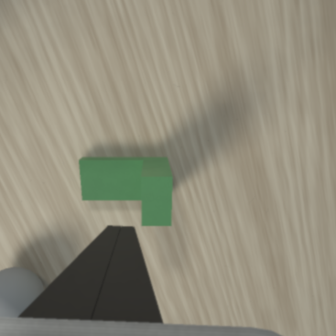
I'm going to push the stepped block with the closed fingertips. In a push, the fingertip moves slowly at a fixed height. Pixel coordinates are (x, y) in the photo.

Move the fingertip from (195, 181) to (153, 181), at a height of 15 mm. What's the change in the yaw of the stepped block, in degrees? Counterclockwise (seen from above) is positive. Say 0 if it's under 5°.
0
